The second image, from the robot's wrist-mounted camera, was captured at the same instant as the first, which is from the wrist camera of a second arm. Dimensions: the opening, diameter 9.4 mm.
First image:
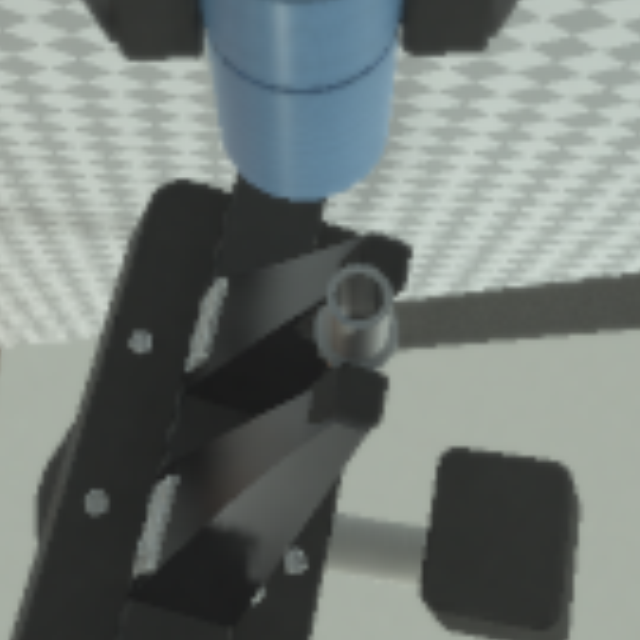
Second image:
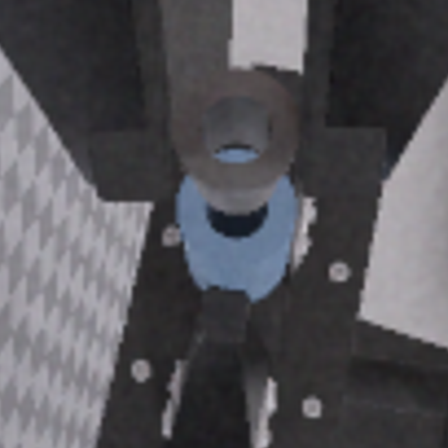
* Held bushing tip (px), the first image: (359, 296)
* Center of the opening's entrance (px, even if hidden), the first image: (303, 122)
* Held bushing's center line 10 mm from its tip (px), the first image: (357, 320)
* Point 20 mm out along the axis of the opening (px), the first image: (305, 198)
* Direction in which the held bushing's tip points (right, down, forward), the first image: [-0.05, -0.52, -0.85]
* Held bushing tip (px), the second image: (236, 172)
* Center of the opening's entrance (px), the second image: (236, 207)
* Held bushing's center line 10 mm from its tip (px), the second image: (236, 147)
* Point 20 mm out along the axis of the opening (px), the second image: (235, 174)
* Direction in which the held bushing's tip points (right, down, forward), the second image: [0.04, 0.24, 0.97]
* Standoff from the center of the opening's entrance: 49 mm
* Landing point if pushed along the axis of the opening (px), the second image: (238, 256)
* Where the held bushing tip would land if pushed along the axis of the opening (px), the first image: (372, 136)

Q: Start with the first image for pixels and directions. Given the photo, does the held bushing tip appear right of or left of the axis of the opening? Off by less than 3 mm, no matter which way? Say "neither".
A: Right

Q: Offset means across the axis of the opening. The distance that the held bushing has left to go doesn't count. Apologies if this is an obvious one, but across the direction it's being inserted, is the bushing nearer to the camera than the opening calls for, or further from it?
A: nearer

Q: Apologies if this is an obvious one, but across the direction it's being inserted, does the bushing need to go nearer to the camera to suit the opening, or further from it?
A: further

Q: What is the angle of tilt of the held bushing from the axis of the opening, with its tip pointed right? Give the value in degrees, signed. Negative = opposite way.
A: 0
